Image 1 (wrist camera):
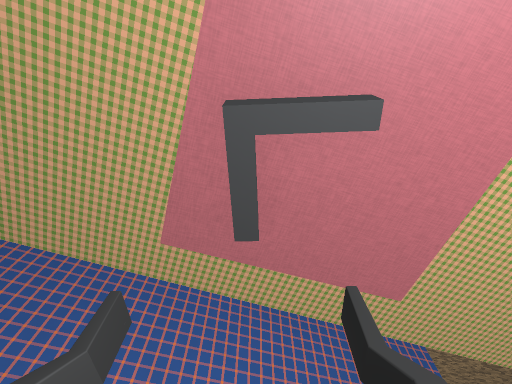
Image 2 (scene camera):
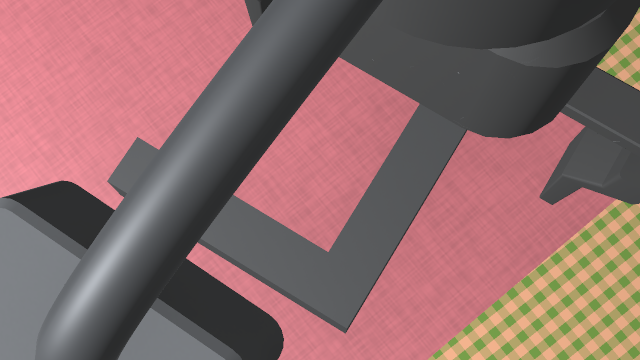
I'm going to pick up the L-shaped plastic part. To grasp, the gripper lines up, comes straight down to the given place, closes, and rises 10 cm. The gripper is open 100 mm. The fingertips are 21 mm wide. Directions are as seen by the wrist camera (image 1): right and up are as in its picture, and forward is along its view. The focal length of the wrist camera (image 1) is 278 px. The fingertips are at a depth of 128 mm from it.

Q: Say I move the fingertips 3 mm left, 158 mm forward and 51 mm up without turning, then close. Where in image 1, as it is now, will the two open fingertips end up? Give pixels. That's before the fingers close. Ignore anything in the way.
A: [195, 194] and [291, 192]

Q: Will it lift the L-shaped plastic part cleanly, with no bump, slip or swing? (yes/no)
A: yes

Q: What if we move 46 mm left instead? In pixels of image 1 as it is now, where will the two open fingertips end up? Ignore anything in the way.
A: [28, 307] and [242, 303]

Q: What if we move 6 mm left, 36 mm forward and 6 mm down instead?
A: [145, 292] and [313, 288]

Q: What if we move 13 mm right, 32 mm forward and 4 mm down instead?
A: [174, 291] and [347, 287]

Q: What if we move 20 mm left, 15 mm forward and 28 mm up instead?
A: [102, 241] and [295, 236]

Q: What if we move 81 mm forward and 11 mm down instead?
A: [176, 278] and [309, 275]

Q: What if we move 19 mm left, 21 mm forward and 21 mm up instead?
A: [110, 252] and [295, 248]

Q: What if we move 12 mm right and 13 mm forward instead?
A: [161, 296] and [358, 292]
